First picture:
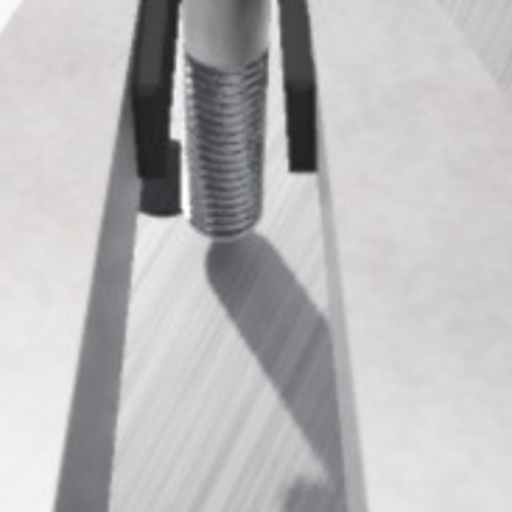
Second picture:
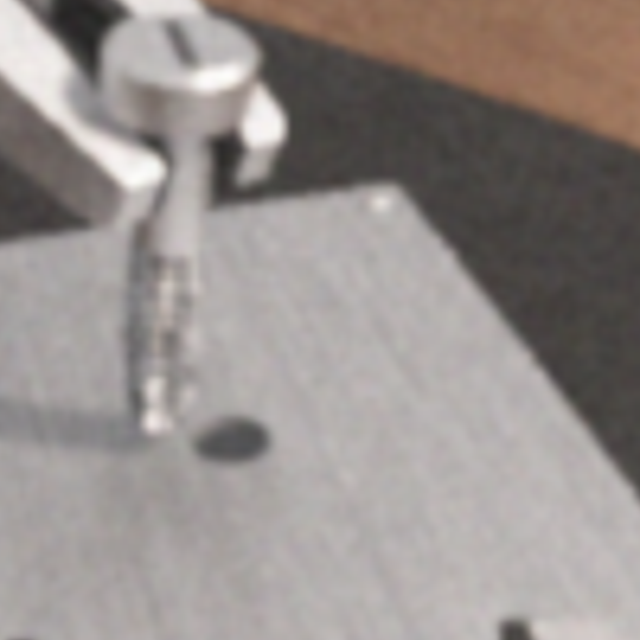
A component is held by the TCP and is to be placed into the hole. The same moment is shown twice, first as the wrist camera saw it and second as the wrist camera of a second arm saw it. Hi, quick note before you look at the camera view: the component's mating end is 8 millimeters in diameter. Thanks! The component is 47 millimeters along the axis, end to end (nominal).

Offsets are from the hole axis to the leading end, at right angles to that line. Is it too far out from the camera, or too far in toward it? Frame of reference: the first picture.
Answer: Too far in toward the camera, 6.0 mm.
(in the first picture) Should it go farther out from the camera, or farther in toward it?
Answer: Farther out from the camera, 6.0 mm.
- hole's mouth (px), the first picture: (163, 177)
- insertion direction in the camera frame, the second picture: [0.03, 0.76, 0.64]
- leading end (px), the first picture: (223, 210)
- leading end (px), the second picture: (154, 410)
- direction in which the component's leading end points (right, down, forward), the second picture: [-0.09, 0.69, 0.71]
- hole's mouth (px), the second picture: (231, 439)
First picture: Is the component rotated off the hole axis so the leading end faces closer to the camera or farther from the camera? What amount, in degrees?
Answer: closer, 9 degrees
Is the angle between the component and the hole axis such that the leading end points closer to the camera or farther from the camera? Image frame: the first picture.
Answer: closer
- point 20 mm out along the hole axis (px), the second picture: (224, 289)
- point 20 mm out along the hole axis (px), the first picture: (163, 64)
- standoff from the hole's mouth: 4.1 mm
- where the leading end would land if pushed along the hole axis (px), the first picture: (222, 231)
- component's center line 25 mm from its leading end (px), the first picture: (226, 28)
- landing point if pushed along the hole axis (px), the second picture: (156, 440)
